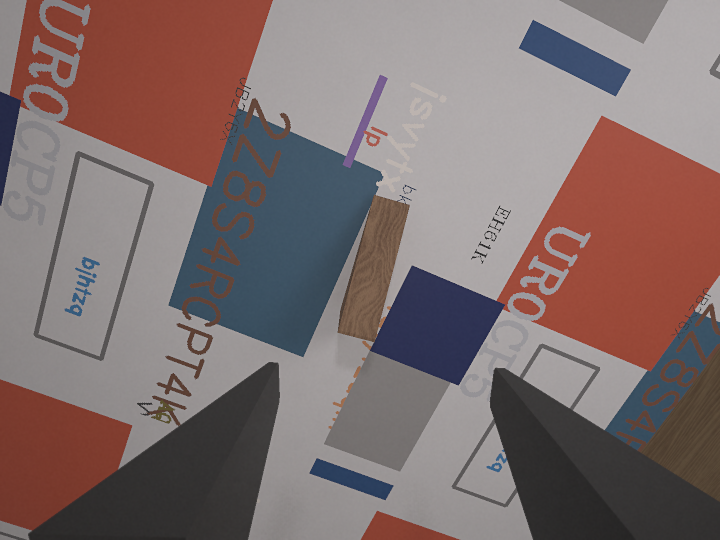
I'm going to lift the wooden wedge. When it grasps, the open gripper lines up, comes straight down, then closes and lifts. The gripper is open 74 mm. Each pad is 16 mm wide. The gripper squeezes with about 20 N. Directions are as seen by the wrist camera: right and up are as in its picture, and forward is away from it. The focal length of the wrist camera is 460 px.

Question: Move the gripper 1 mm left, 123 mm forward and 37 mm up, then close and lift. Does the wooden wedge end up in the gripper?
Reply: Yes

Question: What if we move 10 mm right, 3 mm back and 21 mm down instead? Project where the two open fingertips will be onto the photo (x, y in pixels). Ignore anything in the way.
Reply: [308, 443] and [524, 448]

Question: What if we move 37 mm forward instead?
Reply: [294, 360] and [467, 364]

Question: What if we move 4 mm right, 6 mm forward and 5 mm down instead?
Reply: [294, 389] and [499, 394]

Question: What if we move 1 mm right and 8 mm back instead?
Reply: [279, 386] and [502, 391]
